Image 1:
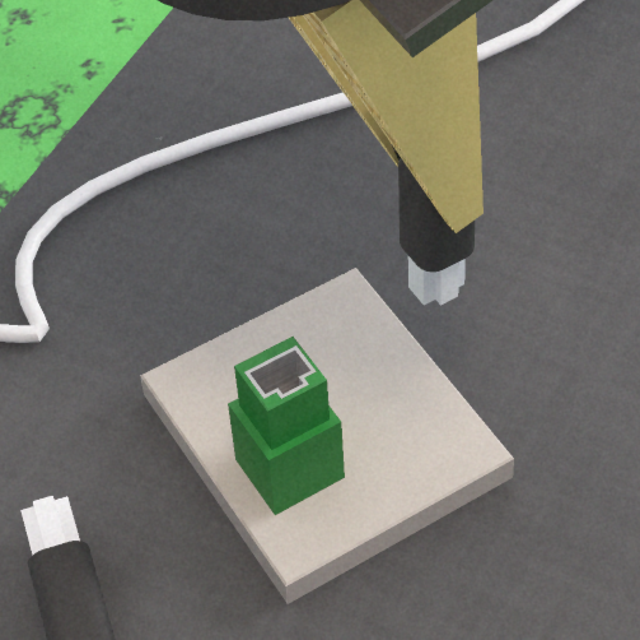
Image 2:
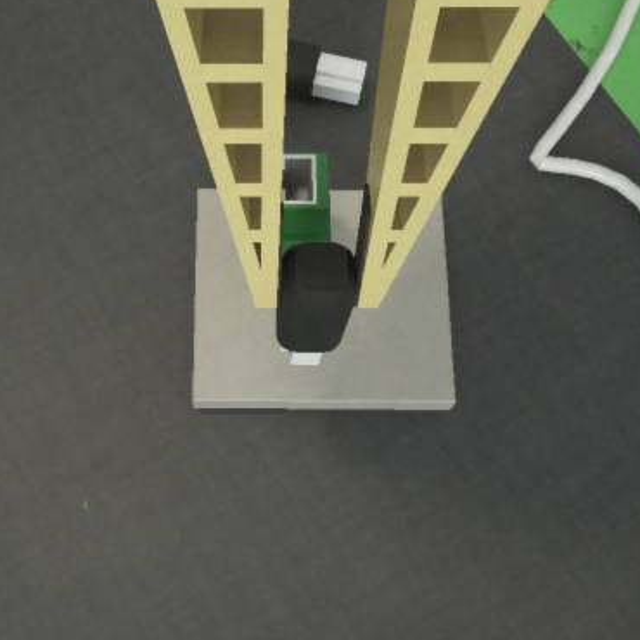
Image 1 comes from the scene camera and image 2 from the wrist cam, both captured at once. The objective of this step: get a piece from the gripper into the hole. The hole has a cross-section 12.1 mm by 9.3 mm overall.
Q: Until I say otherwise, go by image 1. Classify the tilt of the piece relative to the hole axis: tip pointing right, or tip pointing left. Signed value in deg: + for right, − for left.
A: 0
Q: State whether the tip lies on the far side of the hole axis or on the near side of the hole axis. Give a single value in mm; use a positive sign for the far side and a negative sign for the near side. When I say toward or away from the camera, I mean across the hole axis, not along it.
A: 22.5
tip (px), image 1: (436, 286)
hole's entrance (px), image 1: (280, 372)
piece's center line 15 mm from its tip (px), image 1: (436, 245)
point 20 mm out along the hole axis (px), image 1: (274, 317)
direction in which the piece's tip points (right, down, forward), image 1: [0.03, 0.64, 0.76]
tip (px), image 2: (303, 341)
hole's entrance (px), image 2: (298, 179)
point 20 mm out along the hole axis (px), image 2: (304, 139)
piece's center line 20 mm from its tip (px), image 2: (310, 313)
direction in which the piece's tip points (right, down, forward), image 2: [-0.01, 0.31, 0.95]
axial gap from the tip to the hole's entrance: 1.1 mm
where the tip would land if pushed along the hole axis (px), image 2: (303, 342)
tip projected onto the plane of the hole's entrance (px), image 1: (436, 289)
